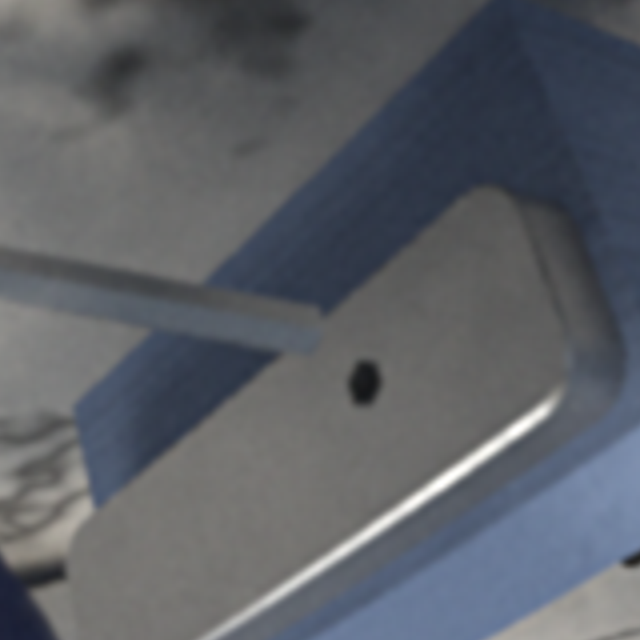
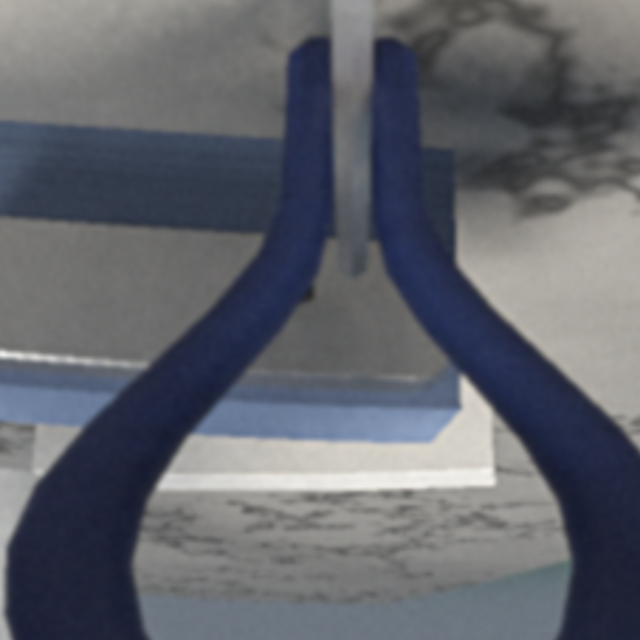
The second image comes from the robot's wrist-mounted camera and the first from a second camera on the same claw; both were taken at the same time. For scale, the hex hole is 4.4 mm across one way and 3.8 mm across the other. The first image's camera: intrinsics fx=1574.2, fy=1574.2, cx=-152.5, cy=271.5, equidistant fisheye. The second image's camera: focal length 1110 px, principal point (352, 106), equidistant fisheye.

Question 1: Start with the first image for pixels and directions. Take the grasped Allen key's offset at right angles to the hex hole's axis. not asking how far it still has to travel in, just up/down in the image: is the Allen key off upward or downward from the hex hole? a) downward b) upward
b
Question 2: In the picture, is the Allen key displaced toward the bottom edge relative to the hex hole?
No
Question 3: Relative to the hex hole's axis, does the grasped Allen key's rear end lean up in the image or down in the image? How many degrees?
up, 1 deg
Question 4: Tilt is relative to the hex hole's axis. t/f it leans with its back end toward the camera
false
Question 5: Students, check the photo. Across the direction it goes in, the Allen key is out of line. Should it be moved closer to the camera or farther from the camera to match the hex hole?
Farther
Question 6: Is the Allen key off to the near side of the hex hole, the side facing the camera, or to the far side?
near
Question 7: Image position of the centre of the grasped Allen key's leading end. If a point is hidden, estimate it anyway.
(312, 332)
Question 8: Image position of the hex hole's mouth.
(364, 382)
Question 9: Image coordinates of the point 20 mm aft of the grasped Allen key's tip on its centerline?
(70, 286)
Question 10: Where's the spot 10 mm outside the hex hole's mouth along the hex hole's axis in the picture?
(271, 369)
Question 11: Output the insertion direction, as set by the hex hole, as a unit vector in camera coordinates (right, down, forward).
[0.91, 0.14, 0.40]
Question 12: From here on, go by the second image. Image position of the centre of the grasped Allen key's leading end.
(352, 265)
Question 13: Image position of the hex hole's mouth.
(300, 289)
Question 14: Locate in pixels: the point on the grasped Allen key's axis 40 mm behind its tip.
(352, 63)
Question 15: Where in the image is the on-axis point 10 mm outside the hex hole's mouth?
(306, 262)
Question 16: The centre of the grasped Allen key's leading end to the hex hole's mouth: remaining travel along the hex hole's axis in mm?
10.3 mm
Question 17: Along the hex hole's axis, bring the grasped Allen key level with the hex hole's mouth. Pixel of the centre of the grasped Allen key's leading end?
(343, 292)
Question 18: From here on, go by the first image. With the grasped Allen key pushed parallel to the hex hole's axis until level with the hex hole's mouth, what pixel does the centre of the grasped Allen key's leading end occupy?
(409, 348)
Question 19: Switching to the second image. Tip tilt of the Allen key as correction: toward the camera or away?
As correction, the tip should be tilted 5° away from the camera.
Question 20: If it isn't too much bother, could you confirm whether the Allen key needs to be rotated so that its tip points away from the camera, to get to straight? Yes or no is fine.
Yes
